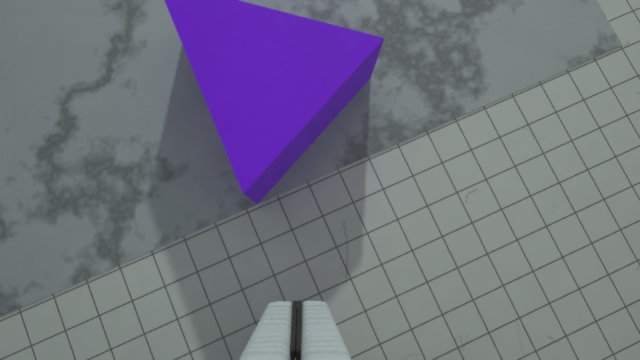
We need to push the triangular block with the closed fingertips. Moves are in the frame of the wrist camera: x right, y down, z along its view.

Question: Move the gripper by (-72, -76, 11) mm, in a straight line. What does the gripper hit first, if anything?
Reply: Nothing

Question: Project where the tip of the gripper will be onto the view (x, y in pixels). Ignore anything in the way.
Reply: (61, 44)

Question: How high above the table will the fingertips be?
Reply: 12 mm
